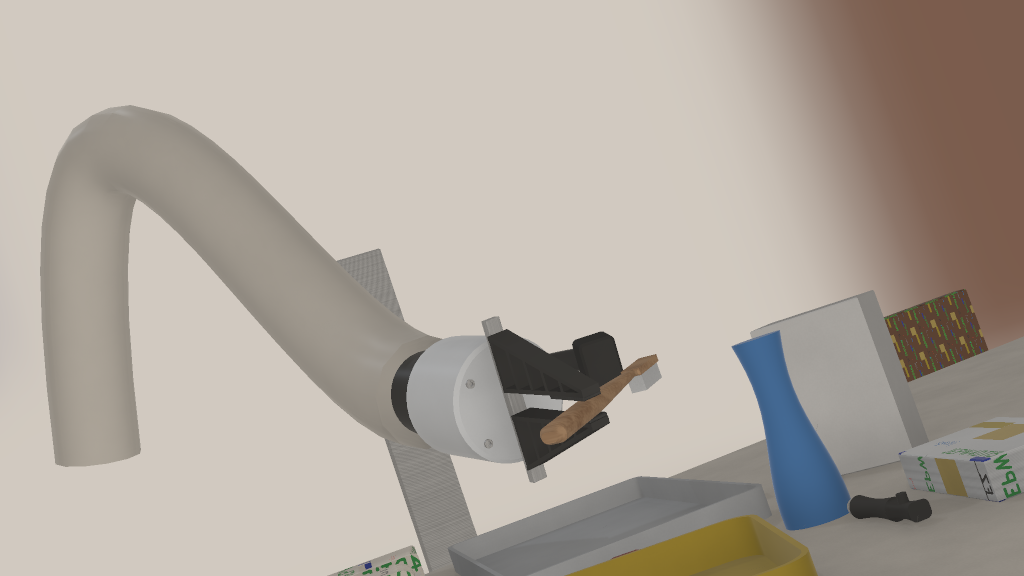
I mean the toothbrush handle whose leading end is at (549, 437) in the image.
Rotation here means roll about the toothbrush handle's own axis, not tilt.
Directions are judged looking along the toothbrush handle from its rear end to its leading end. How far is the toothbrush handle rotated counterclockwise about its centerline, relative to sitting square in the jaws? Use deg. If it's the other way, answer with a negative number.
-5

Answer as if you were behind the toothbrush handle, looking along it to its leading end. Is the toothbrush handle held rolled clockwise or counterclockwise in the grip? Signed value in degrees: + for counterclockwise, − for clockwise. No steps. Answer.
-5
